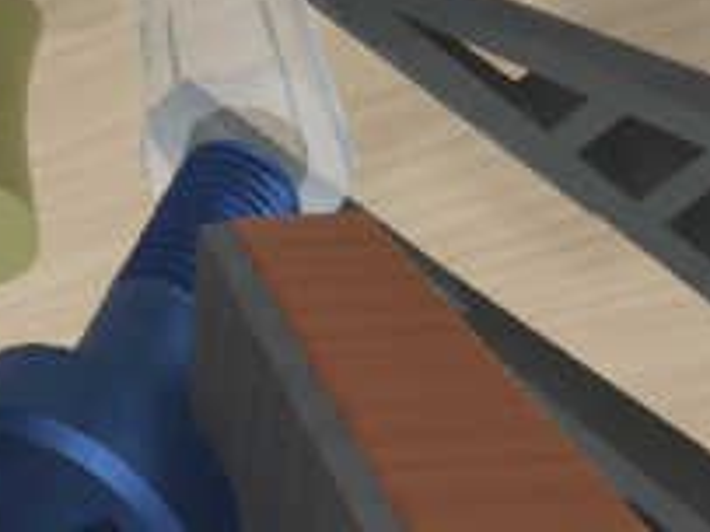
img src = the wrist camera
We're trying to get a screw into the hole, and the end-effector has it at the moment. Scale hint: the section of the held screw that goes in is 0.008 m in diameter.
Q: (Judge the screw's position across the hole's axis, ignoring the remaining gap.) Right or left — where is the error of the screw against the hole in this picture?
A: Left

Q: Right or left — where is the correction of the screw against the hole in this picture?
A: Right

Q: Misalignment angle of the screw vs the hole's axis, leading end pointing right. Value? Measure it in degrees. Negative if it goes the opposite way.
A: 21

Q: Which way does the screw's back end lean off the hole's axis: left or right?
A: left

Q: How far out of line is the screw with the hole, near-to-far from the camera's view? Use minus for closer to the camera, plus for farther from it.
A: -2.1 mm

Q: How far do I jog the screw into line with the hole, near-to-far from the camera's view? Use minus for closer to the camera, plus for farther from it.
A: +2.1 mm
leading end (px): [240, 190]
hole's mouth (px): [245, 158]
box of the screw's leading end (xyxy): [183, 137, 300, 242]
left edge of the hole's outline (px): [183, 163]
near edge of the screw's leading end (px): [232, 138]
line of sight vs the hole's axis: 36°
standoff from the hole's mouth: 6.2 mm
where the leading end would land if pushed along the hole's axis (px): [230, 134]
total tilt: 22°
